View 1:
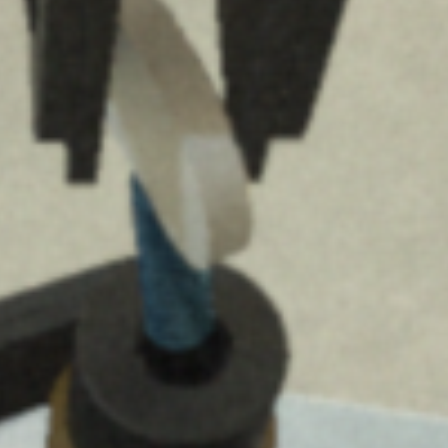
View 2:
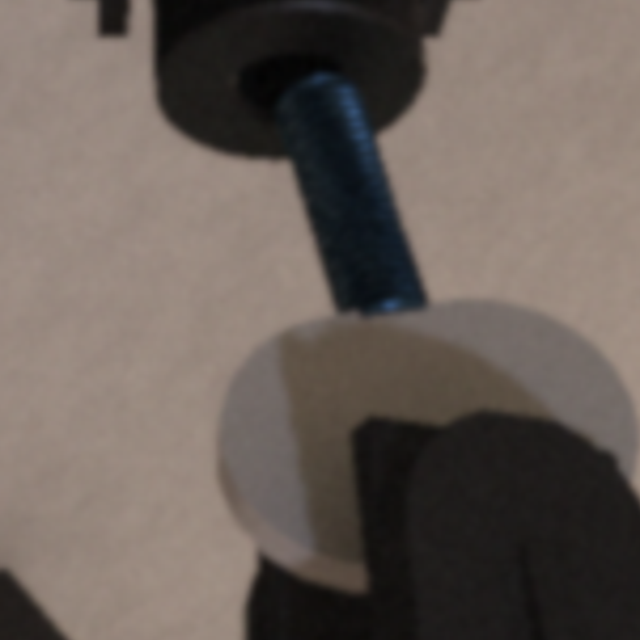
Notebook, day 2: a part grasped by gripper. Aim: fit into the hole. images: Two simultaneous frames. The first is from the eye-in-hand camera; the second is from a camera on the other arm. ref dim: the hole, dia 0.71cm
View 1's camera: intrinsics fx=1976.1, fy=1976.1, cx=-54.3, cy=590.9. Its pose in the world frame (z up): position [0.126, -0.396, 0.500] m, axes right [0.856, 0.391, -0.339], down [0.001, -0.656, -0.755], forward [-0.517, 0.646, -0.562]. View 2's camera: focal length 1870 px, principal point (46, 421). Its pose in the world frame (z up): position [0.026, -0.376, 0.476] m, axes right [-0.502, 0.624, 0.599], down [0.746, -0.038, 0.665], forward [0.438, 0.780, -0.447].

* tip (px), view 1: (179, 320)
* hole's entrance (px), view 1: (183, 344)
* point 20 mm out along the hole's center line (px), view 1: (214, 219)
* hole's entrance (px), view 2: (289, 89)
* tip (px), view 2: (317, 102)
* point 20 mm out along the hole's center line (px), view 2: (307, 350)
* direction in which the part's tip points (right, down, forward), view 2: [-0.16, -0.84, 0.52]
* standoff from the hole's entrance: 0.7 mm
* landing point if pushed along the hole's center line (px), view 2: (317, 94)
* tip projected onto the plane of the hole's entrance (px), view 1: (179, 324)

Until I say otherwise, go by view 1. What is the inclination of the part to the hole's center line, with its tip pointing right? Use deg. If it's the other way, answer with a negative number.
+10.7

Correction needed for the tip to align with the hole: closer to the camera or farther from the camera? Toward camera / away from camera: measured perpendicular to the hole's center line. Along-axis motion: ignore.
closer

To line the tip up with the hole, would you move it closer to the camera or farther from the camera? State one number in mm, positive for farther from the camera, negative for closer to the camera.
-1.8

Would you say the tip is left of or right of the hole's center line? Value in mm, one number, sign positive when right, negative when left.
-0.8

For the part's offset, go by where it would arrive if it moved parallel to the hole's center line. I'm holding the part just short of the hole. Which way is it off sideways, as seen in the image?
Left.

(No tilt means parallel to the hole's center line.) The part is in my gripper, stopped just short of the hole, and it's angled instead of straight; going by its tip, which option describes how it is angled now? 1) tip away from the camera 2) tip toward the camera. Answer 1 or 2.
2

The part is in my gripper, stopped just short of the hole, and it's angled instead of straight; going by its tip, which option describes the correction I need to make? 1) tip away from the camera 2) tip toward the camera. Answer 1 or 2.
1

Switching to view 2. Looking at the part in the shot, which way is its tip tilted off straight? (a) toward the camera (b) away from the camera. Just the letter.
b
